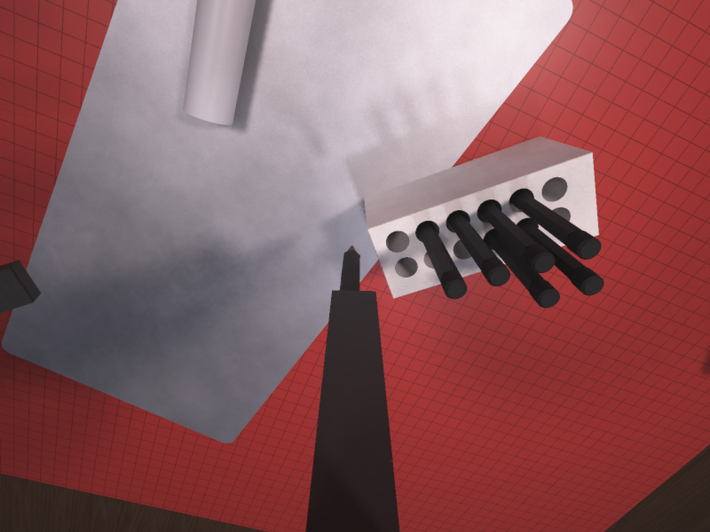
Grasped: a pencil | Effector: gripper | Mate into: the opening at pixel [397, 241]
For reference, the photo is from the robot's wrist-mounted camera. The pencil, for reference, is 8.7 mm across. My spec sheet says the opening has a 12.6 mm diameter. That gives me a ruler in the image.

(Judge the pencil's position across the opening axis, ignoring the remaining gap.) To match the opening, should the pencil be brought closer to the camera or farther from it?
Farther
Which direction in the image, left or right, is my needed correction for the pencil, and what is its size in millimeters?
Right, 23.7 mm
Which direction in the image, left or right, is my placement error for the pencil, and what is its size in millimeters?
Left, 23.7 mm
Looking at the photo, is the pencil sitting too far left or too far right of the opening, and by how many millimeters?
Too far left, 23.7 mm
